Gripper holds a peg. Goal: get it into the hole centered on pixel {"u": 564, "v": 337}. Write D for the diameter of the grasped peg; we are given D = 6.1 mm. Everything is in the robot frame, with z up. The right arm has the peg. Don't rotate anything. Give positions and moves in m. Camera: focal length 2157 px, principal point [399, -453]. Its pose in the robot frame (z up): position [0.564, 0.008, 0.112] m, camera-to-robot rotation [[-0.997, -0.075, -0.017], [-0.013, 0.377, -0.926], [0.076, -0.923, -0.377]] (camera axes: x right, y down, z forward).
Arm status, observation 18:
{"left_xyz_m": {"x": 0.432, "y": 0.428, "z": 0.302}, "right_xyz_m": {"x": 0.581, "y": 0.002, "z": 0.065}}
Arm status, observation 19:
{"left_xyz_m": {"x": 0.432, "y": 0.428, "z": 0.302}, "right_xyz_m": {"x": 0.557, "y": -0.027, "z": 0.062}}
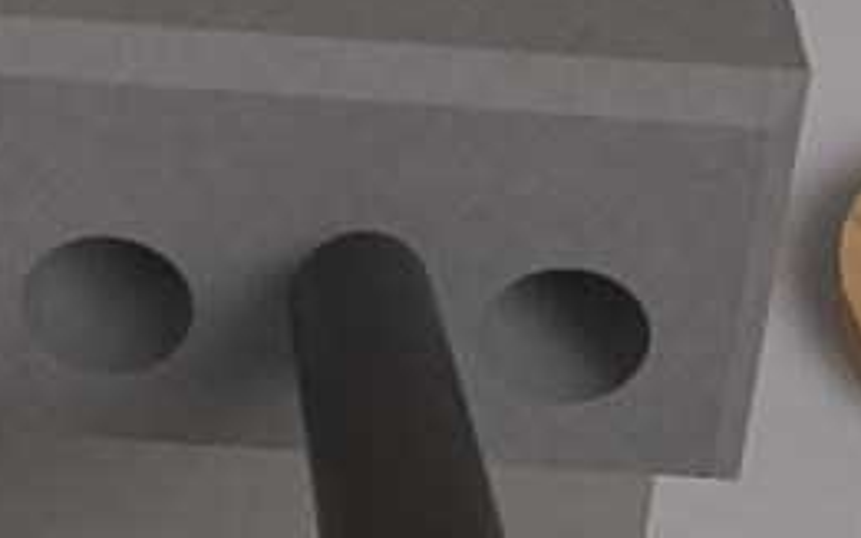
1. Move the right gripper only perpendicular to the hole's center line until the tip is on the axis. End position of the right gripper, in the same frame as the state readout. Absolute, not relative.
{"x": 0.548, "y": -0.027, "z": 0.060}
